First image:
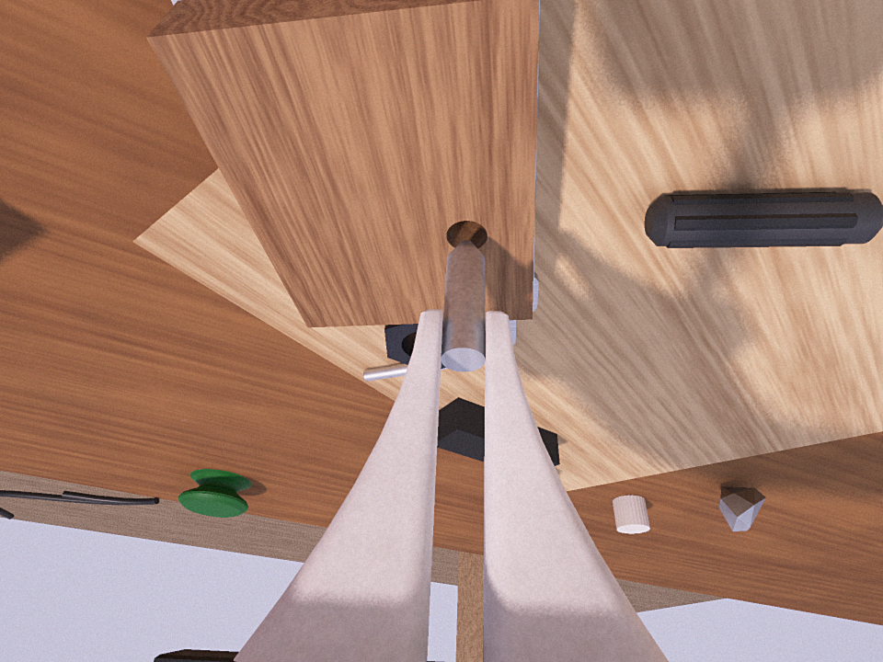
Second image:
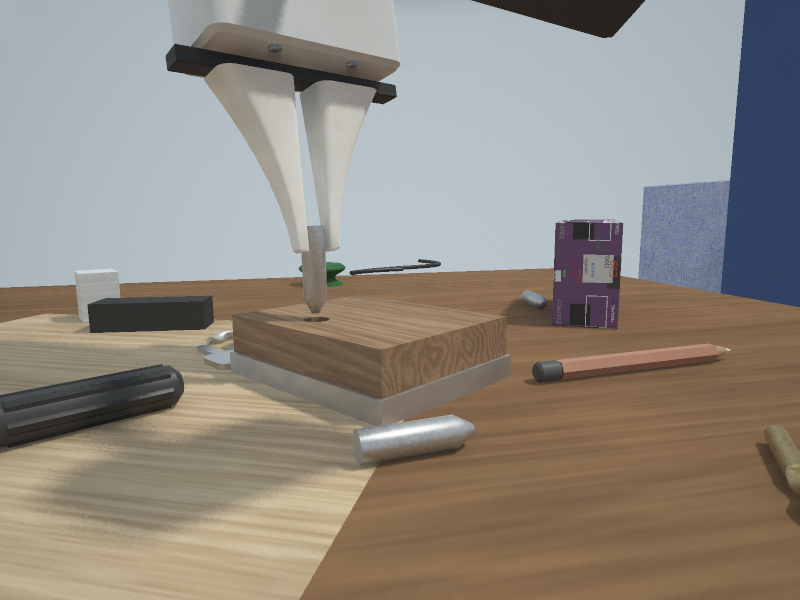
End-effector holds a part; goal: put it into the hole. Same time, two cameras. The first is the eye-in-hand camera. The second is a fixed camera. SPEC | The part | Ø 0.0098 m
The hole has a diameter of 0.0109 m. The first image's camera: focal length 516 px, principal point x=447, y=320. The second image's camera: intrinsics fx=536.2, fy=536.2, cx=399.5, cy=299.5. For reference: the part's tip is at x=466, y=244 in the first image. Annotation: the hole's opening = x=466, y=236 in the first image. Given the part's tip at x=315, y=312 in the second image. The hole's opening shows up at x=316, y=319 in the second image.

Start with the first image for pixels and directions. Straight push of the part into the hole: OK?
Yes. It's lined up and straight, so slide it straight in.
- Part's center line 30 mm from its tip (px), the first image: x=463, y=337
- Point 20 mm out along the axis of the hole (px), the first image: x=465, y=293
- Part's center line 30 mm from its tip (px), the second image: x=313, y=240
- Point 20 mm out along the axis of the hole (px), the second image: x=314, y=271
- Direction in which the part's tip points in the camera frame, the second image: [0.01, 0.99, 0.16]
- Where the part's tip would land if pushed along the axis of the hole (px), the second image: x=316, y=319
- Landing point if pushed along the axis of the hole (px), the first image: x=466, y=237

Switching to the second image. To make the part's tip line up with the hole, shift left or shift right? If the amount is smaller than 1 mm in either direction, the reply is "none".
none
